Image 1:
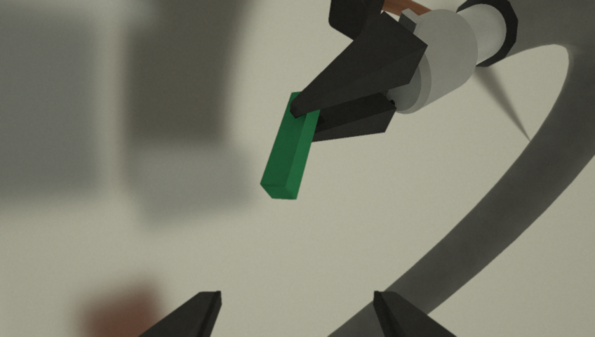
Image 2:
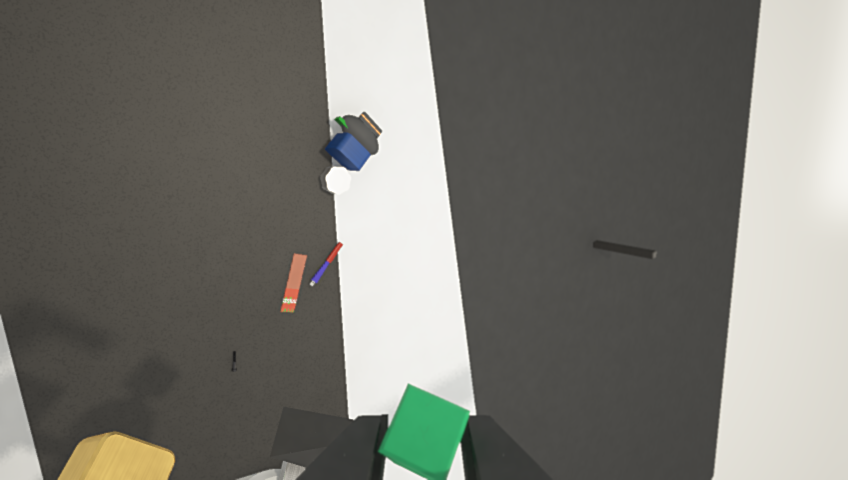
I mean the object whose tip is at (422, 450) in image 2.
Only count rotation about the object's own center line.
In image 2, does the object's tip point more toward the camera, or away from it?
away

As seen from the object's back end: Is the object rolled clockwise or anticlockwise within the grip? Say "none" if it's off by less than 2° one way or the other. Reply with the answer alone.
clockwise

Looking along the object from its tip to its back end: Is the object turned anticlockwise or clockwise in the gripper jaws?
anticlockwise

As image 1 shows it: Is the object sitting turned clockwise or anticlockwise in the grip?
anticlockwise

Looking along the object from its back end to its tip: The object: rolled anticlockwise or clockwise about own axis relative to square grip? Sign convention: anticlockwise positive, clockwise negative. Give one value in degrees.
-23
